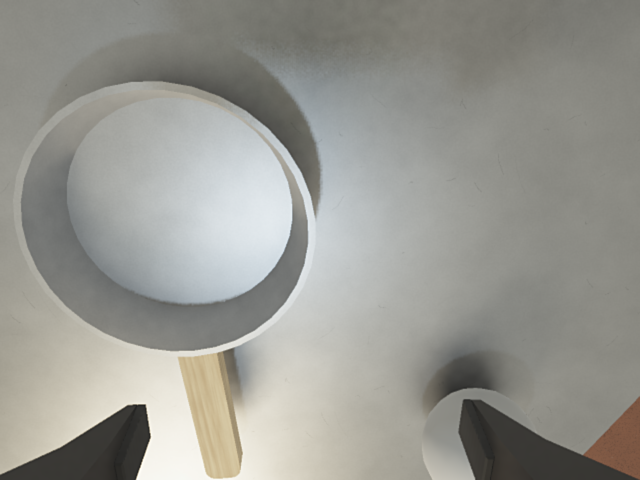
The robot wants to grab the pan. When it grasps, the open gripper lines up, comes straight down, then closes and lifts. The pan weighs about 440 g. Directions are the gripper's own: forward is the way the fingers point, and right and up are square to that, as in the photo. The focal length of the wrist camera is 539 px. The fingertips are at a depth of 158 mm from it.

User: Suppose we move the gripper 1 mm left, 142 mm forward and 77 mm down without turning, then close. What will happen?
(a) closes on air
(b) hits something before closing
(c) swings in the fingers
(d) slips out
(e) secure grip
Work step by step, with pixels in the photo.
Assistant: Open fingertips: (226, 349) and (380, 347)
Their height above the table: 16 mm
Way in: a finger hits the pan at (219, 373).
Answer: b

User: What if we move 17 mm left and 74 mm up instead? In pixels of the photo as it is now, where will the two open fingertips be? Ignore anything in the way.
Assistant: (36, 174) and (423, 173)

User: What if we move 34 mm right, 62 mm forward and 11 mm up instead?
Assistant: (274, 281) and (505, 279)

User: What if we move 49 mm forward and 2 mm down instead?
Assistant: (184, 329) and (425, 327)

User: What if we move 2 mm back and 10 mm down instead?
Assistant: (151, 452) and (458, 447)

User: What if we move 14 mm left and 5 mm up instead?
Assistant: (97, 406) and (414, 401)
